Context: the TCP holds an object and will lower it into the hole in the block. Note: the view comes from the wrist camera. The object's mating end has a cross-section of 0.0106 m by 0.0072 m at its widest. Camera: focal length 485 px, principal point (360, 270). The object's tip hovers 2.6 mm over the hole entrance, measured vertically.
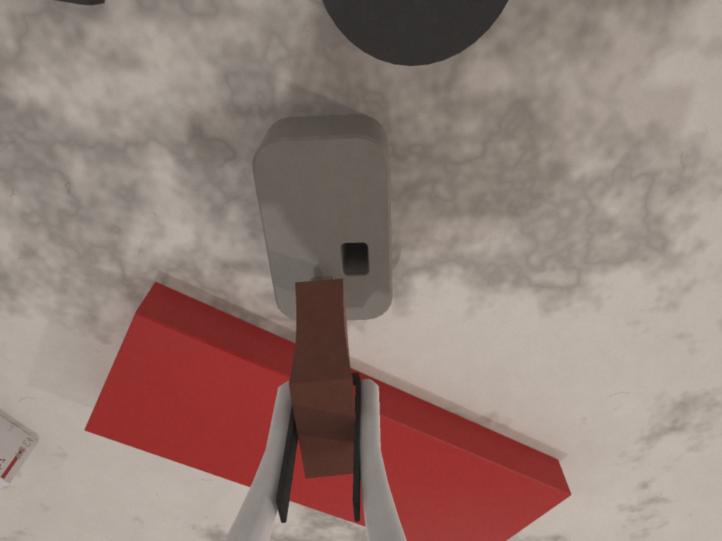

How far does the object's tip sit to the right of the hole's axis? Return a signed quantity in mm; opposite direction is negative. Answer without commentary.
-9
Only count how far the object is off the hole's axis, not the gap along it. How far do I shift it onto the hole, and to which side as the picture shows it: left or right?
9 mm to the right
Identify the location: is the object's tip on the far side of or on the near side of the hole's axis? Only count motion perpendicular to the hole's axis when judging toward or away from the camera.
far side
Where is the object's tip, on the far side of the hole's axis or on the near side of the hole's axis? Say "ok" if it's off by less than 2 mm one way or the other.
far side
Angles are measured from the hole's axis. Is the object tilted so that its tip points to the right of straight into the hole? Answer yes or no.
no
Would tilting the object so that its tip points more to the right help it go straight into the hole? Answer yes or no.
yes
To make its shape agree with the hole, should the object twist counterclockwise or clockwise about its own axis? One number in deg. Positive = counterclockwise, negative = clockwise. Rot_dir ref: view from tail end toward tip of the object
0
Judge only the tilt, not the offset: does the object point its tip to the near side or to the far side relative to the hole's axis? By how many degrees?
1 degree to the far side
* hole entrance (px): (354, 259)
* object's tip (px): (323, 288)
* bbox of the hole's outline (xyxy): [340, 242, 369, 276]
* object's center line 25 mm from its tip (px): (324, 343)
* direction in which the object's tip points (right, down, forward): [-0.08, -0.53, 0.85]
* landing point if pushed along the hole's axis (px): (323, 283)
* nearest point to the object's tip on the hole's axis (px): (354, 264)
